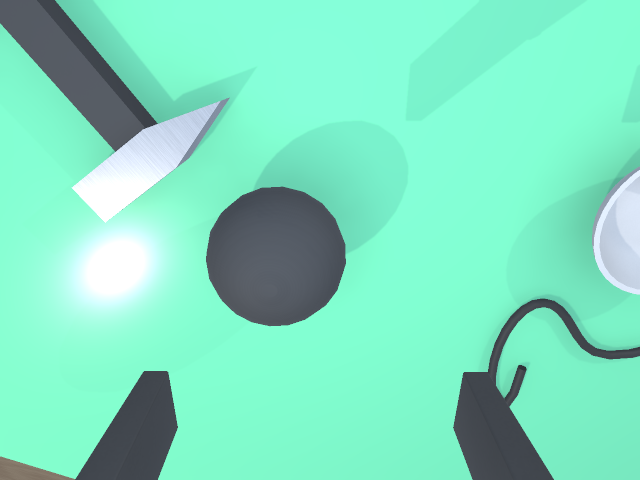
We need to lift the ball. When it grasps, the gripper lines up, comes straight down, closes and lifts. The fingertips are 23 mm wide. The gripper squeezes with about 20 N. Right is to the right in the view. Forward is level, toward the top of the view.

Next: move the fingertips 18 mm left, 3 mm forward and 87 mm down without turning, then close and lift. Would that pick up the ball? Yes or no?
Yes

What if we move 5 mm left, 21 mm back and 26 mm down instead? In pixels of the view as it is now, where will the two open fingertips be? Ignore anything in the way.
(191, 390) and (416, 390)

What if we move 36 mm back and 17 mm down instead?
(201, 440) and (431, 440)

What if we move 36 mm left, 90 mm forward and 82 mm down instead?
(116, 73) and (332, 75)

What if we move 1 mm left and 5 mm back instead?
(174, 414) and (453, 414)
